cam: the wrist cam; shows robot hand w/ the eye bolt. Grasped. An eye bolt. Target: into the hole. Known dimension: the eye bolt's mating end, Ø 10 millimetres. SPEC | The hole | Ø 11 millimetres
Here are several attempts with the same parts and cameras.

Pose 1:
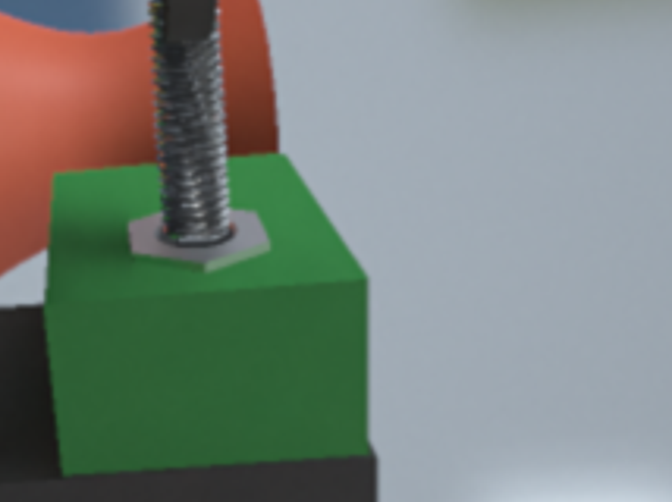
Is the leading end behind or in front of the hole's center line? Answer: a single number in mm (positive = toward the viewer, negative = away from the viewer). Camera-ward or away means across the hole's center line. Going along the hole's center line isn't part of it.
0.0
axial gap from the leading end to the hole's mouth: 0.2 mm

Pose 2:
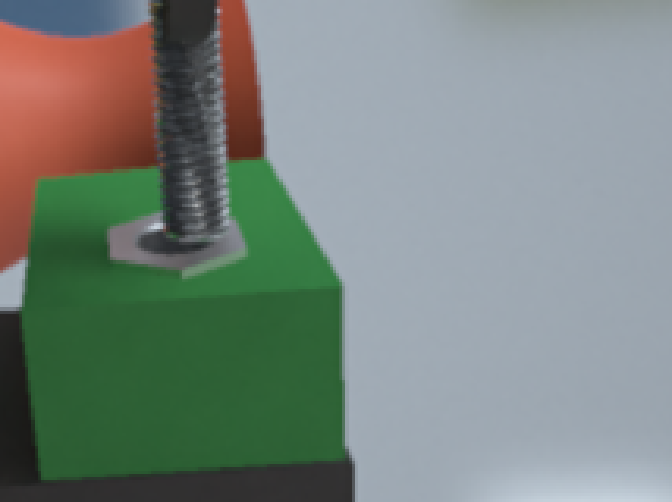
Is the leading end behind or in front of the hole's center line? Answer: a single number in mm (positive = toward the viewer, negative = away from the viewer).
0.1
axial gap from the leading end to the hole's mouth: 1.0 mm

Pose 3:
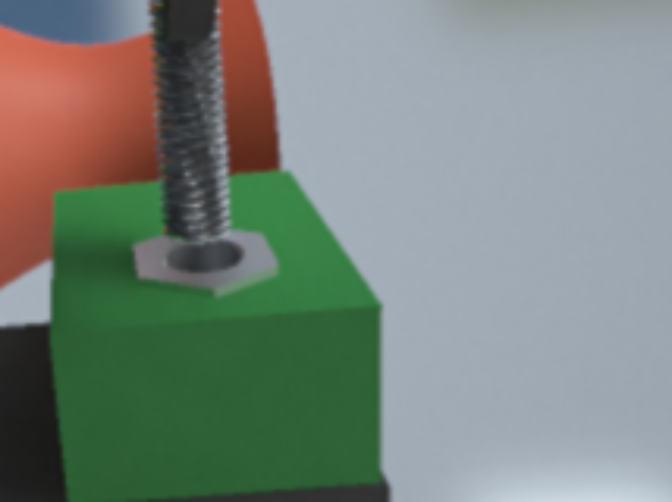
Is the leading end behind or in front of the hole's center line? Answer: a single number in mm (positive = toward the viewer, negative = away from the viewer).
-3.0
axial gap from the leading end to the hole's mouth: 2.3 mm

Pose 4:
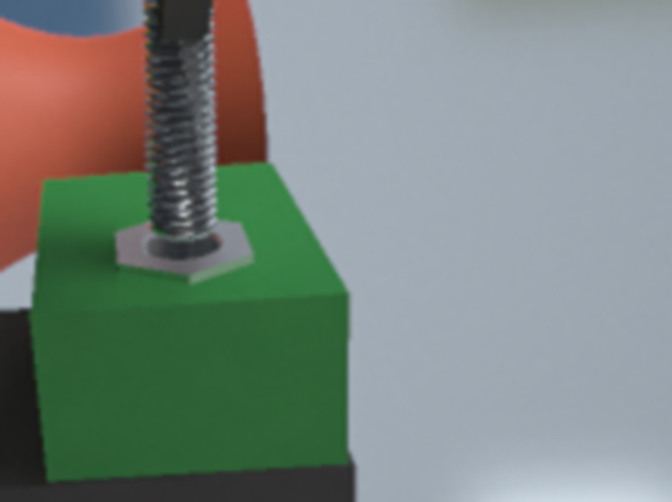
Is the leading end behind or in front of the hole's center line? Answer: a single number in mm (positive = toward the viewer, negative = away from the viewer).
0.1
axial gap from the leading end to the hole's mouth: 2.4 mm

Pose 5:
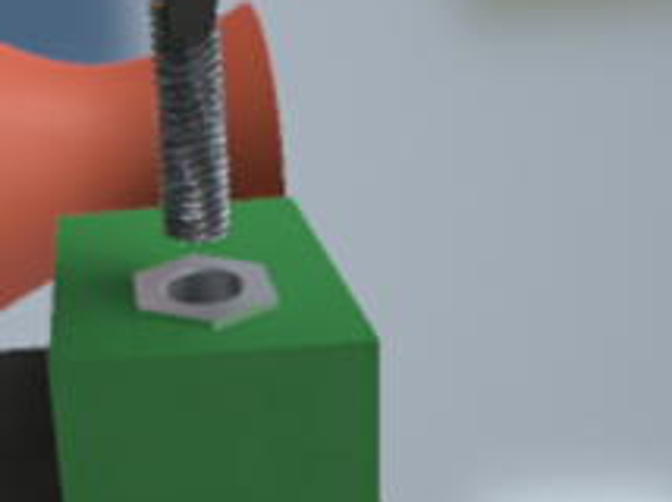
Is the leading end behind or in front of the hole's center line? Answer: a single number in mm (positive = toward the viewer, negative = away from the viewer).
-4.1
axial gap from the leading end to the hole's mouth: 6.7 mm

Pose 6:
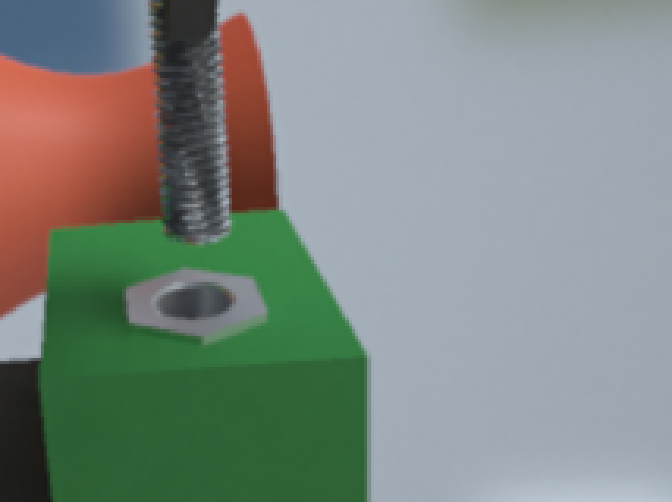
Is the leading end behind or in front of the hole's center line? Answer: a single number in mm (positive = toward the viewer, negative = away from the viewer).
-3.8
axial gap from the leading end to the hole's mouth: 9.0 mm

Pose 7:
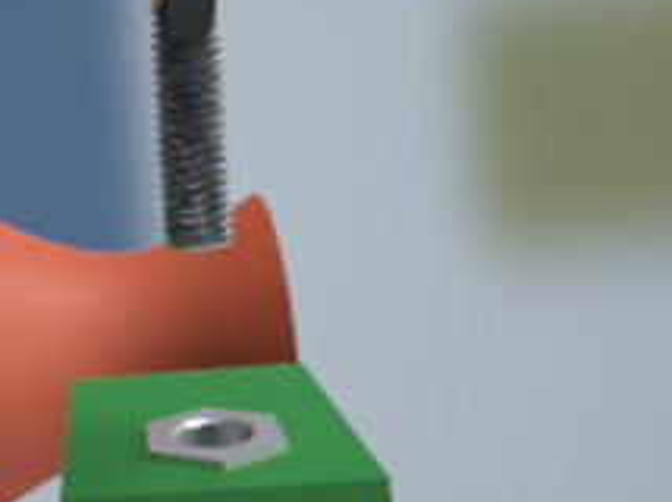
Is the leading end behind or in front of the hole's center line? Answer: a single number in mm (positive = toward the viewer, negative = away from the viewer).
2.7
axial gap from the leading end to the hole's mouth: 28.4 mm

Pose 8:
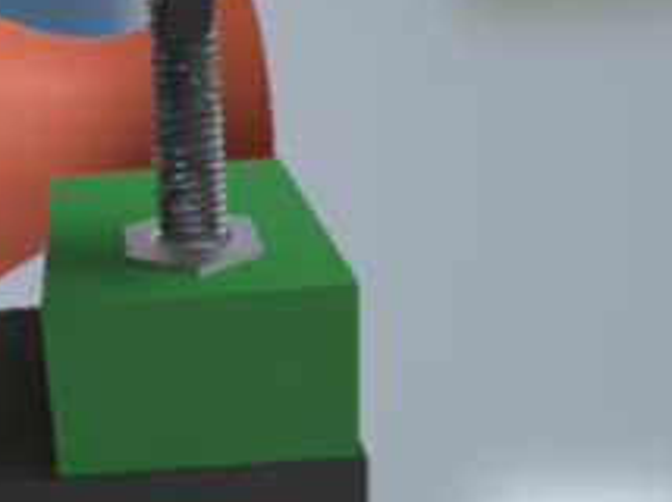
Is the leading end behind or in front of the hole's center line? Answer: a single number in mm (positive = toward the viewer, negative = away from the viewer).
5.7
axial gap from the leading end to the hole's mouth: 2.0 mm
